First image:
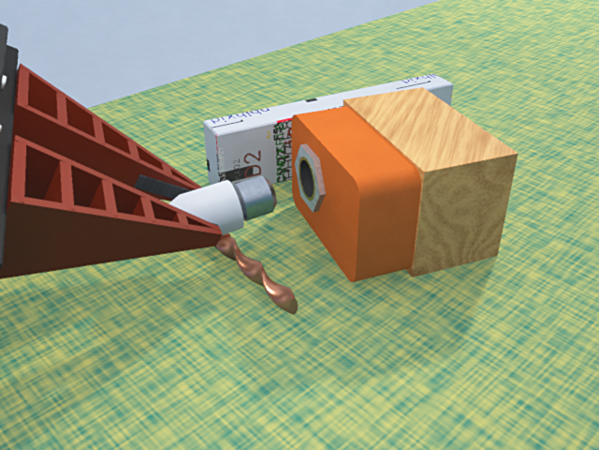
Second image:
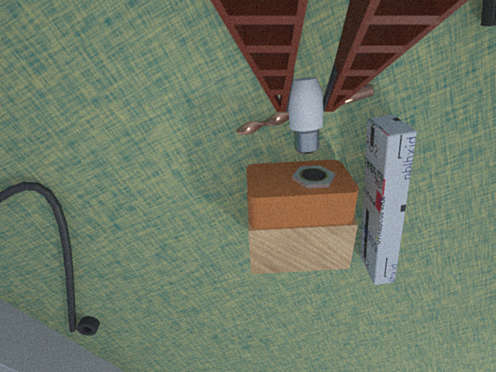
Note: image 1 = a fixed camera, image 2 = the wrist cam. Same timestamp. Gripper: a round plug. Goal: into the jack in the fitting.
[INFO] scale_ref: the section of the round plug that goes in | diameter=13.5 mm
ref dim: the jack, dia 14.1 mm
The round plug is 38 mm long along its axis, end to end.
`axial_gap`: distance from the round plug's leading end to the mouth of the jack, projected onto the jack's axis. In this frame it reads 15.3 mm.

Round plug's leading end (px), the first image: (271,192)
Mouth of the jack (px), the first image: (306,178)
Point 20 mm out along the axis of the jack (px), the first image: (254,188)
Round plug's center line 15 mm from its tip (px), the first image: (231,205)
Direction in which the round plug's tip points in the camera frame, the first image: [0.90, -0.30, 0.30]
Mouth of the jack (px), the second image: (313,174)
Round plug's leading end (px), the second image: (306,151)
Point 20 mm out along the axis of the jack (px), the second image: (316,142)
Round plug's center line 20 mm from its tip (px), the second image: (305,115)
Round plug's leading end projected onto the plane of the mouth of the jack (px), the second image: (305,175)
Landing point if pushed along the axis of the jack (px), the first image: (311,184)

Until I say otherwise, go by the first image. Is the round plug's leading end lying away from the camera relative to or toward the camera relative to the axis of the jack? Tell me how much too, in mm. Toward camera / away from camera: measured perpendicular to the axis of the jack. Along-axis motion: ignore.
4 mm toward

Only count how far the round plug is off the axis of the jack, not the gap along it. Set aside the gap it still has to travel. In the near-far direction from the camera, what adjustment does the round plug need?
Move it farther from the camera.

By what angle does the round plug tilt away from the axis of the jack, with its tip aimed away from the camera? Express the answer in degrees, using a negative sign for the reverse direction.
0.6

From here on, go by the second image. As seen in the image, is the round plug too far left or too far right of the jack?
Too far left
